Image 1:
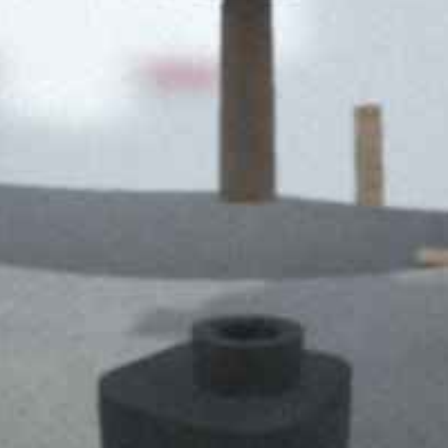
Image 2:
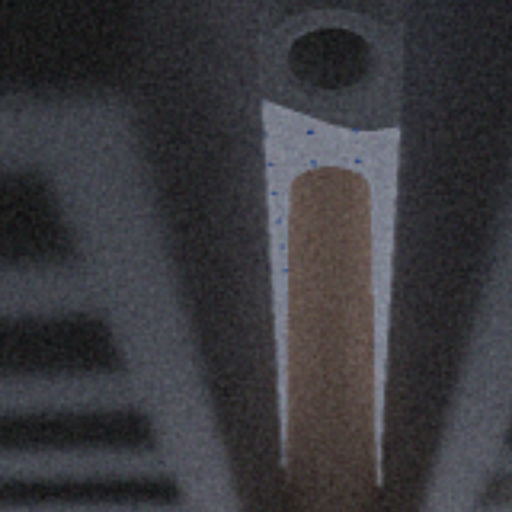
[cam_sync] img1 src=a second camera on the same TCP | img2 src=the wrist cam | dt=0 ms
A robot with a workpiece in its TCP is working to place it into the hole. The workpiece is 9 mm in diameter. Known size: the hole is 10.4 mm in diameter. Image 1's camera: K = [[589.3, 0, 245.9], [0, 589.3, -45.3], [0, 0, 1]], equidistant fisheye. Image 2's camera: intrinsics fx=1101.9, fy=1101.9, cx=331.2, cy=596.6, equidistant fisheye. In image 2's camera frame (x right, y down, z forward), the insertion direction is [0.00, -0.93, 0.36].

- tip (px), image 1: (247, 203)
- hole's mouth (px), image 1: (247, 329)
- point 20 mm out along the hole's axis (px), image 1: (247, 206)
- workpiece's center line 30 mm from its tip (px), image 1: (246, 20)
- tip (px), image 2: (330, 190)
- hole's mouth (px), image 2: (330, 63)
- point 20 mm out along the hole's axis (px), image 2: (330, 181)
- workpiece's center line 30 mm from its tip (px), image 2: (331, 437)
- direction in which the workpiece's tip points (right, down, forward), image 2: [0.00, -0.96, 0.26]
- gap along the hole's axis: 20 mm
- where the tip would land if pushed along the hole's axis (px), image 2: (330, 69)
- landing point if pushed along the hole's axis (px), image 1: (247, 327)
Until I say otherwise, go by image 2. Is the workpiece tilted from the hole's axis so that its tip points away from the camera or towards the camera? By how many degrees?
towards, 6°
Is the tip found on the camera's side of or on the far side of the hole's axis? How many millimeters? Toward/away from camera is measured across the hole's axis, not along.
far side, 1 mm
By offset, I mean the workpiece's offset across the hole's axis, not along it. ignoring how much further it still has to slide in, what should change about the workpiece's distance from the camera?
make it closer
